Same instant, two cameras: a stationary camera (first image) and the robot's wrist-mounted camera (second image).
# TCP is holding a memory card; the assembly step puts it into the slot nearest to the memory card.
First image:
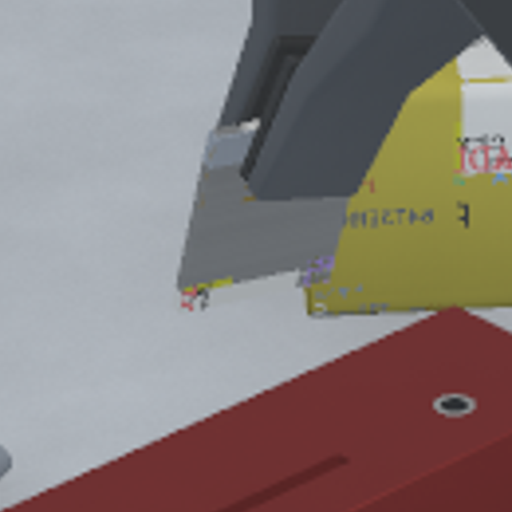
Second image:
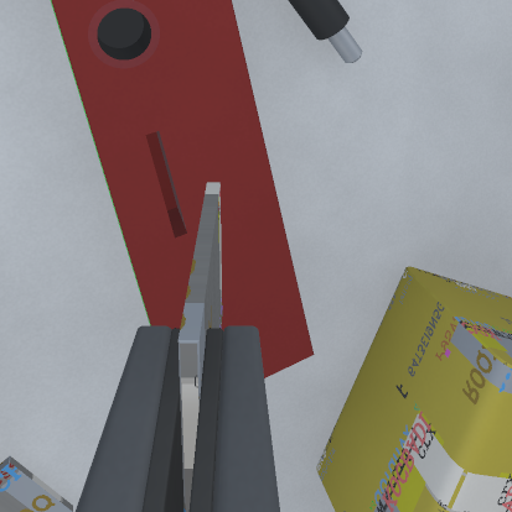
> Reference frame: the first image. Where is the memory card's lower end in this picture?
[250, 293]

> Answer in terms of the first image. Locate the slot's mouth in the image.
[280, 487]

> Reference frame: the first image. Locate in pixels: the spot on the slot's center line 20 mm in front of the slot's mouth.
[276, 364]

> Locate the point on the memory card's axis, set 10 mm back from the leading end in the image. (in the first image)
[263, 239]

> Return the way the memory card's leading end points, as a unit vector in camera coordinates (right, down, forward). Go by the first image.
[-0.14, 0.76, 0.63]

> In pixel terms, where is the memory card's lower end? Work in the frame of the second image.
[214, 249]

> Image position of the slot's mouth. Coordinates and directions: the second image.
[167, 185]

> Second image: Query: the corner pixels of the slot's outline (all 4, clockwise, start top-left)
[145, 135], [159, 130], [187, 233], [174, 238]

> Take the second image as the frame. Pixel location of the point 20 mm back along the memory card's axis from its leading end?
[202, 348]

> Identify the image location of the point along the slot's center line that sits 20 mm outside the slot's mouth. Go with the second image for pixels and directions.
[184, 231]

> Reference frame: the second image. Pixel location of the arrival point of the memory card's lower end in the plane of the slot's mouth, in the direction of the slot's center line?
[181, 175]

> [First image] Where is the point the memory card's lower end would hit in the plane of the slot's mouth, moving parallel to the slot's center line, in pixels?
[258, 481]

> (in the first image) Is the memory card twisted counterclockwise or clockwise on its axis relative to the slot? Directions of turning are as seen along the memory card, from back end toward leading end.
clockwise

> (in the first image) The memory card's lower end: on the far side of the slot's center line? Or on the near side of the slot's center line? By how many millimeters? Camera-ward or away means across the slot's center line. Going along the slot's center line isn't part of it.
2 mm to the far side

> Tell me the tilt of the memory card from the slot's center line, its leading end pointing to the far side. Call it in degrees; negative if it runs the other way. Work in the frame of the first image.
+14.6

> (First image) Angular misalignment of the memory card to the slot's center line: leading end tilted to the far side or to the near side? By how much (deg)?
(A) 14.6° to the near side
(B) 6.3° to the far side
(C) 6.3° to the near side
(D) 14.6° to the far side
D

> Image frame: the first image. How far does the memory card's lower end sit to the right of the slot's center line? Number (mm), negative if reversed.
-3

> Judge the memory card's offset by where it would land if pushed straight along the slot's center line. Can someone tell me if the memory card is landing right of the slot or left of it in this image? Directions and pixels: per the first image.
It's landing left of it.

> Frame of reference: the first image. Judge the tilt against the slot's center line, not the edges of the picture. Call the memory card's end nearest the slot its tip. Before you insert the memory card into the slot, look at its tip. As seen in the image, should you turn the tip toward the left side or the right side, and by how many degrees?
The right side, 11.6 degrees

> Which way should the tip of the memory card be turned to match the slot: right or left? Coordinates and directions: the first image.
Right

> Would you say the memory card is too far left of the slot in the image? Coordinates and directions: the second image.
No
